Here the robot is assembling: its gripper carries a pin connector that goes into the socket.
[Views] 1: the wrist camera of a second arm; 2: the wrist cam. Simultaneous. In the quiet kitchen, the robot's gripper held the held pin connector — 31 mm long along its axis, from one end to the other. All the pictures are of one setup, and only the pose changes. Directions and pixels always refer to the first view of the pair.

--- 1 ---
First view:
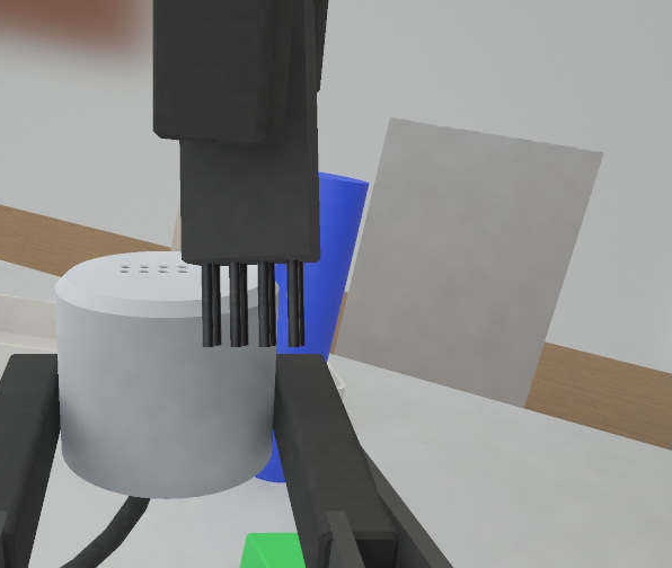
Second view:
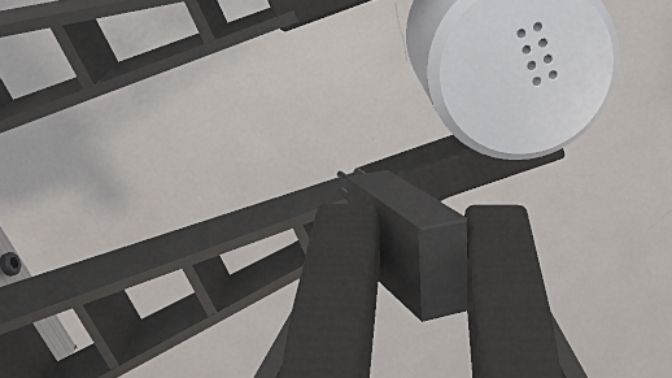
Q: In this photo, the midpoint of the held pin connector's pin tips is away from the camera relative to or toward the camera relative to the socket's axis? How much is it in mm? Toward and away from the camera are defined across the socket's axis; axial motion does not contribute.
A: Toward, 32.4 mm
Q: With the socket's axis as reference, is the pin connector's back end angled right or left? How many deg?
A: Left, 1.5°
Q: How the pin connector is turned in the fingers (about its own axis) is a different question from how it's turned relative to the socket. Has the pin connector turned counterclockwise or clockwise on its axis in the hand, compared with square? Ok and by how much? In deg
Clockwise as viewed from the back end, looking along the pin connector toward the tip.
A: Counterclockwise, 2.5°

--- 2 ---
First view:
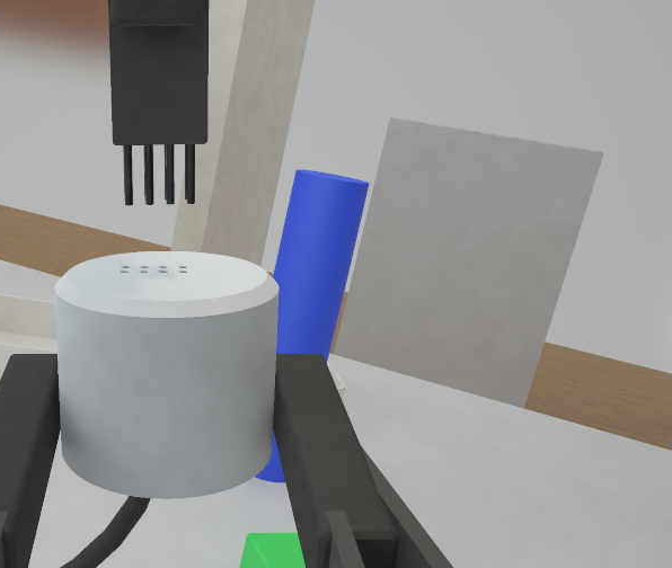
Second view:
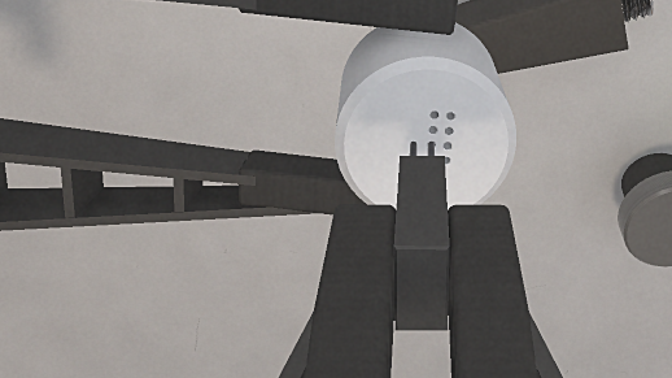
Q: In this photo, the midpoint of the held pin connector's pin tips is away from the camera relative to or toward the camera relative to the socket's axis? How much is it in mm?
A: Toward, 3.3 mm
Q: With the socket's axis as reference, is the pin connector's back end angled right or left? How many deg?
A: Left, 0.5°
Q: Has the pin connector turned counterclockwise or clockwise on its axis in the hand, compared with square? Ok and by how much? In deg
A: 0.0°

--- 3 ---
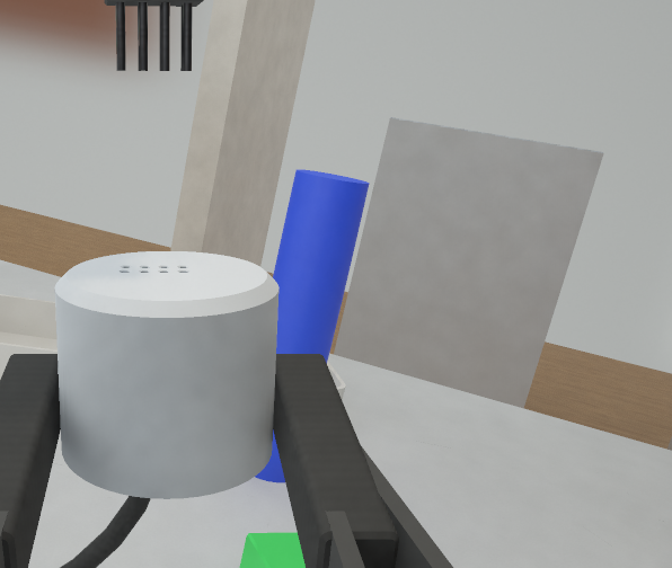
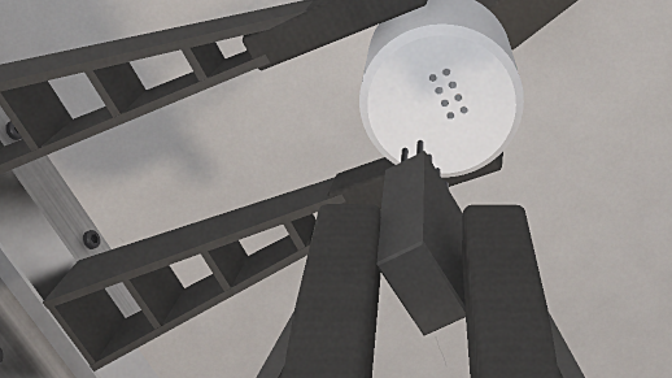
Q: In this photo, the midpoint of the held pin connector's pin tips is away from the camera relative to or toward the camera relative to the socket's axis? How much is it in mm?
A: Toward, 4.4 mm
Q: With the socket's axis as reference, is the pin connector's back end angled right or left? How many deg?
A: 0.0°
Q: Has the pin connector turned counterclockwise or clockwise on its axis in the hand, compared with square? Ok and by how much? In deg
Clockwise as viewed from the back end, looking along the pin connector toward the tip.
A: Counterclockwise, 29.3°
